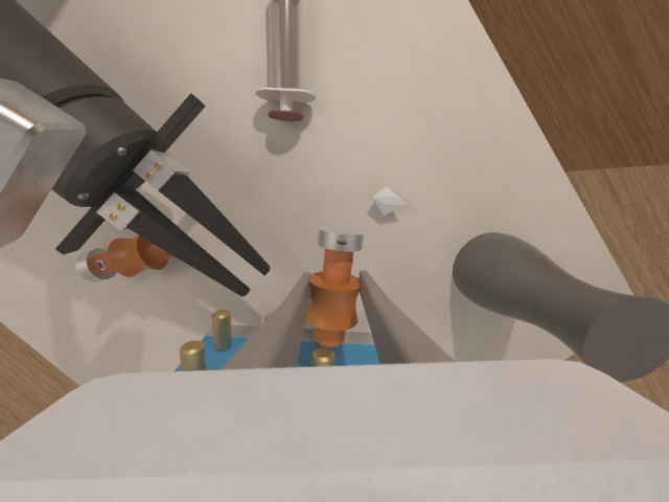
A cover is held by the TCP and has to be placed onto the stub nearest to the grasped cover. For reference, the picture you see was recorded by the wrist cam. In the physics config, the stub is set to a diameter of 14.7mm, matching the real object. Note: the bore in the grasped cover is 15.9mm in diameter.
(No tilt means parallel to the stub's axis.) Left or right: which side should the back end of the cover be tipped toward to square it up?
Left
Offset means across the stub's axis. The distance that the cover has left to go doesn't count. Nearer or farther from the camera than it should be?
farther
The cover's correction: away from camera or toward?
Toward the camera.
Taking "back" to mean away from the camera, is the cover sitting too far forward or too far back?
too far back
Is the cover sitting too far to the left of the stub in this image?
No
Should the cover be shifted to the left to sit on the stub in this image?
Yes
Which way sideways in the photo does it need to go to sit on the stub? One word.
left
